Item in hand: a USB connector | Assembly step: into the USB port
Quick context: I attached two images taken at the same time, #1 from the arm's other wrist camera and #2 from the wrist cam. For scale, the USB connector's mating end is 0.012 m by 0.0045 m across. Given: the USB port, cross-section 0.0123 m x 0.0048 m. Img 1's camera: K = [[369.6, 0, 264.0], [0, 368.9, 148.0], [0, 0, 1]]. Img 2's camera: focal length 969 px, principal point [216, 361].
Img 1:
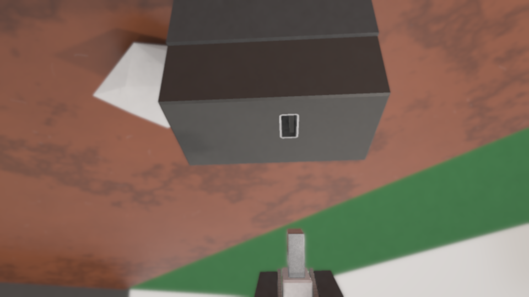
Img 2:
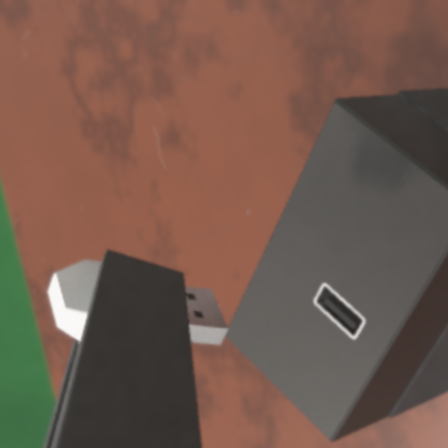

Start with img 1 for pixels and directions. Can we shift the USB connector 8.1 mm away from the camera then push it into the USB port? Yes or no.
No. That move goes the wrong way. Tilt the USB connector's back end 24° towards the camera, pivoting on its tip. Move the USB connector 8.1 mm towards the camera. Then push it straight in.
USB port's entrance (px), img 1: [289, 126]
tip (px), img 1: [295, 230]
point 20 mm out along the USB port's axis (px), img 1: [291, 184]
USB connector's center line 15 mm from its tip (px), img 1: [295, 284]
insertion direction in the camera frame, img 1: [-0.01, -0.86, 0.50]
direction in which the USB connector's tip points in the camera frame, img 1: [-0.01, -0.99, 0.11]
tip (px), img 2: [216, 316]
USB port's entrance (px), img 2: [339, 310]
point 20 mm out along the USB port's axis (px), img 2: [279, 329]
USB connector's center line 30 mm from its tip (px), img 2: [72, 301]
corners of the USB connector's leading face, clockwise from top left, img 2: [212, 288], [229, 328], [220, 345], [204, 305]
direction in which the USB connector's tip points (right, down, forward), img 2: [0.88, 0.07, 0.46]
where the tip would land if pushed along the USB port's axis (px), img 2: [313, 289]
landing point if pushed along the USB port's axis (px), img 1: [290, 140]
